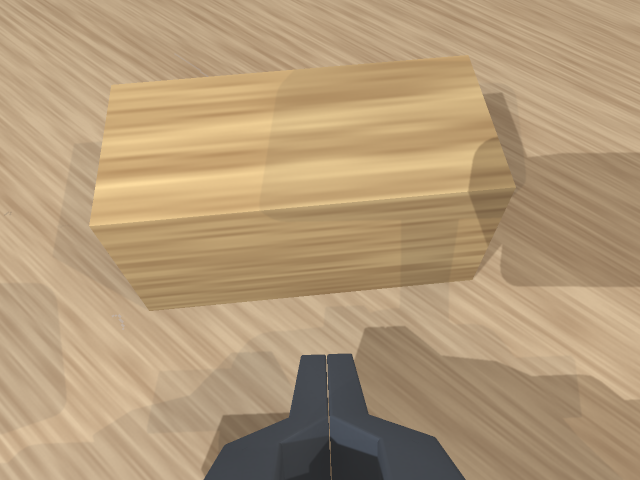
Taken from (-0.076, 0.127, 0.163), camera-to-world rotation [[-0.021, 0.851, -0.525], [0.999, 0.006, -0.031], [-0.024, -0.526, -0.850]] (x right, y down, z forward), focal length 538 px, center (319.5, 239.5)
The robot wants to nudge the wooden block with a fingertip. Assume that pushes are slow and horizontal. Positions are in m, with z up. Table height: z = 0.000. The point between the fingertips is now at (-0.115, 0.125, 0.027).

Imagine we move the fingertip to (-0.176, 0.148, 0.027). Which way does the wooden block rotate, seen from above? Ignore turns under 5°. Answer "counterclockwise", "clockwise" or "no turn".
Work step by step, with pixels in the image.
The push goes from (327, 391) to (403, 196).
In the image, it goes mostly up.
The center of mass is at (302, 188).
The push's line passes right of the center of mass.
Pushing up, right of the center of mass, turns it counterclockwise.
Answer: counterclockwise

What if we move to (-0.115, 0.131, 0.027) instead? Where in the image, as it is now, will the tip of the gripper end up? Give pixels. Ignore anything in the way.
(350, 391)
